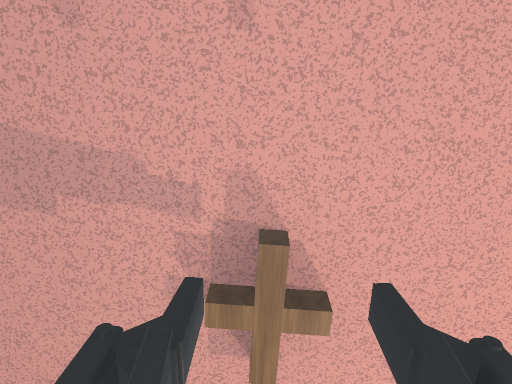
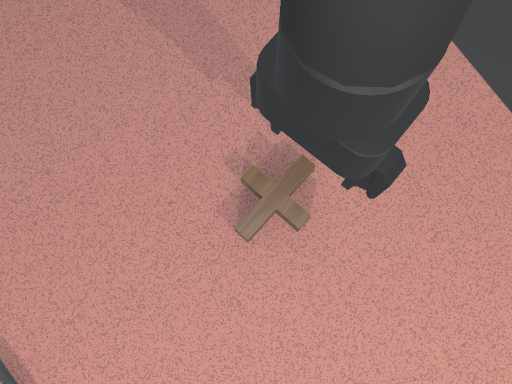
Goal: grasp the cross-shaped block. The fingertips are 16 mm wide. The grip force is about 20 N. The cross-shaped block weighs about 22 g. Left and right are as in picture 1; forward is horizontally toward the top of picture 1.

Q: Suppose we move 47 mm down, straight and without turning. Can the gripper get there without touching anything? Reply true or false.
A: true

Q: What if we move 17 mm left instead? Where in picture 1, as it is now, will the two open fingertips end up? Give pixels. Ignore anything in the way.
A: (158, 295) and (323, 300)
